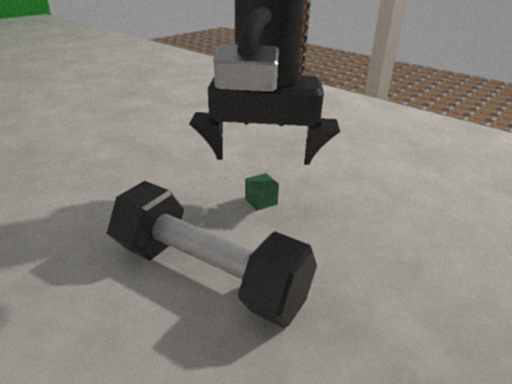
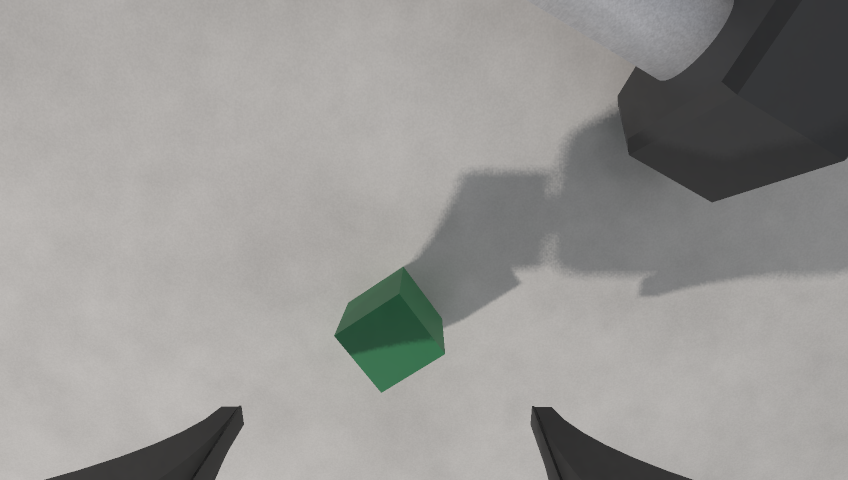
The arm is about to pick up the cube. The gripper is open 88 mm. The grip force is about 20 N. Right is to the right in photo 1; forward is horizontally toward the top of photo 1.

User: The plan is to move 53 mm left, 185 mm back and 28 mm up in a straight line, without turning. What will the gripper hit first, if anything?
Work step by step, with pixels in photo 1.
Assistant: Path of the gripper's tip: [263, 161] to [187, 253]
Height above the table: 43 mm to 71 mm
Nothing is in the way.
Answer: Nothing
